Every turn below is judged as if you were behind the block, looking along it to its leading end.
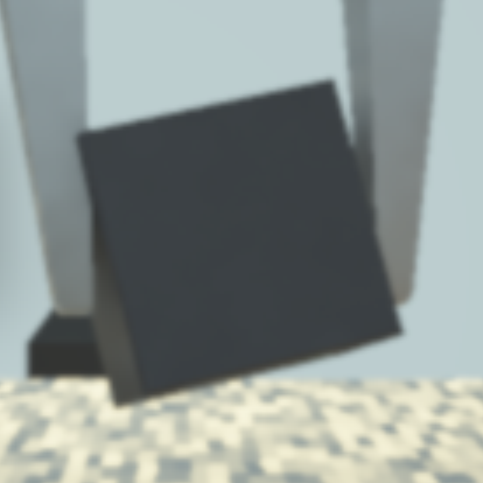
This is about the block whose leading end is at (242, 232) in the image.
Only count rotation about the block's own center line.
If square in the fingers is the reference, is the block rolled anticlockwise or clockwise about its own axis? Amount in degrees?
Clockwise, 12°
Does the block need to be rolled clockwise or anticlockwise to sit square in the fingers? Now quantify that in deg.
Anticlockwise, 12°
